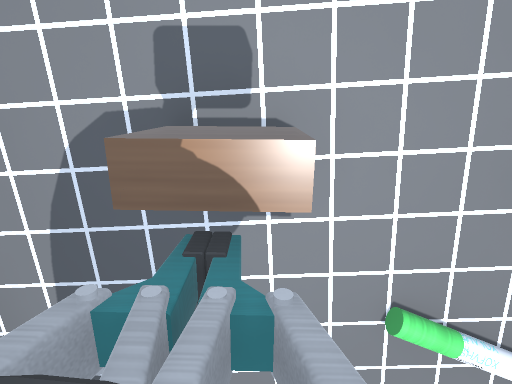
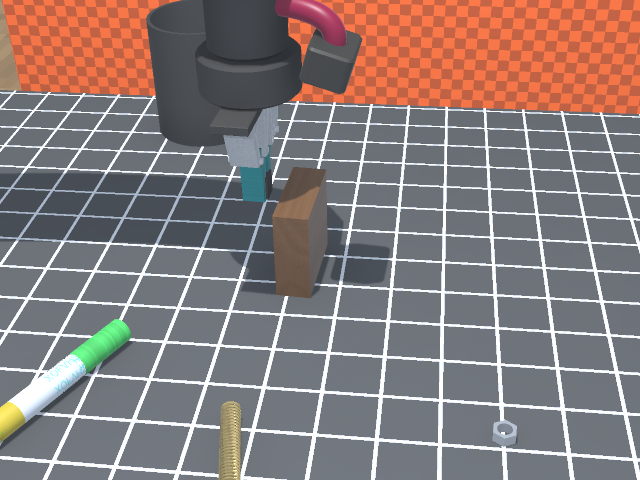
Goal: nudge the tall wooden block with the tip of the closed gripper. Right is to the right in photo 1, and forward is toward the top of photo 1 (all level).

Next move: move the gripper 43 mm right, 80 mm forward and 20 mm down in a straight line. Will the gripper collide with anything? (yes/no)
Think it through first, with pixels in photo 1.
Path of the gripper's tip: (213, 254) to (336, 23)
Height above the table: 59 mm to 40 mm
After 12 mm, a finger hits the tall wooden block at (208, 209).
Answer: yes
